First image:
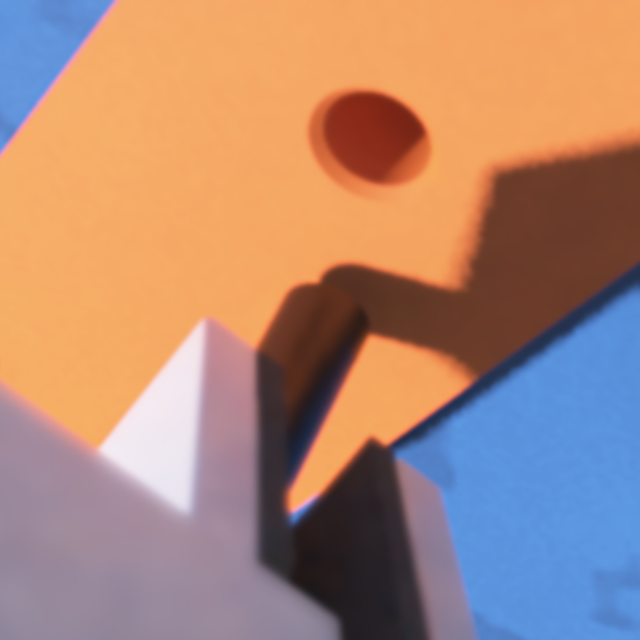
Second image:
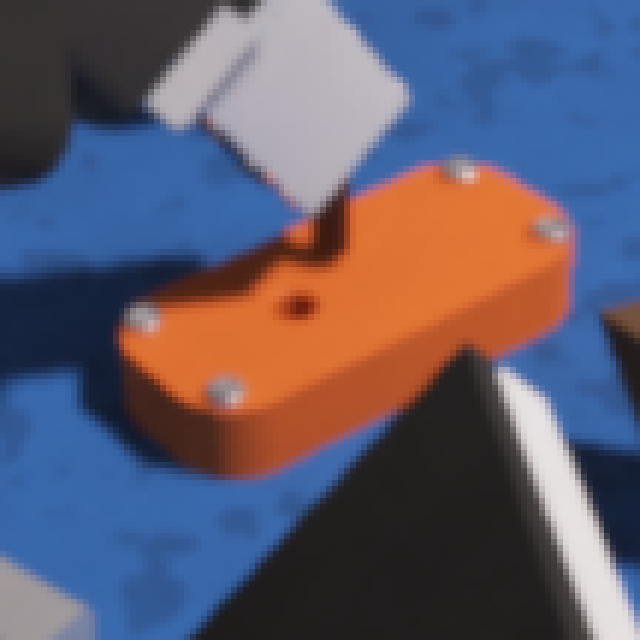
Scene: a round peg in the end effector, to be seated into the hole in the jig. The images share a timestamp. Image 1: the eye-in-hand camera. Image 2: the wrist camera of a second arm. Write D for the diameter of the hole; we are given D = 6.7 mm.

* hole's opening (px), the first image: (373, 146)
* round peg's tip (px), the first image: (325, 318)
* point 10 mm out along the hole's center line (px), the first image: (313, 255)
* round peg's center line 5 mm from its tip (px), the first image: (297, 372)
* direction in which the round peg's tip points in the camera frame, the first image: [0.38, -0.74, 0.55]
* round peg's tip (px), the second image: (329, 246)
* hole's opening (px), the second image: (292, 304)
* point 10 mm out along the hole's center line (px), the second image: (290, 250)
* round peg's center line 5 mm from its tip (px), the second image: (329, 219)
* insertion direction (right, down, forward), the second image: [0.09, 0.77, 0.63]
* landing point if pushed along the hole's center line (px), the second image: (330, 259)
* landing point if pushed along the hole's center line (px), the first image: (338, 293)

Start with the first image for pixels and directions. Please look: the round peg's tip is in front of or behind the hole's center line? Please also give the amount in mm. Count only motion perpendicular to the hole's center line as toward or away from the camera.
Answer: behind, 12.1 mm

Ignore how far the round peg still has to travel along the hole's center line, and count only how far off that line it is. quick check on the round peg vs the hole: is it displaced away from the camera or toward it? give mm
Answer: away from the camera, 12.1 mm

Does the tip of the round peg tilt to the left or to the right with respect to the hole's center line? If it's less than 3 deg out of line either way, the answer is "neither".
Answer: neither

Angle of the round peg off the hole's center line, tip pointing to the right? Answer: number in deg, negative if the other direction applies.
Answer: 0
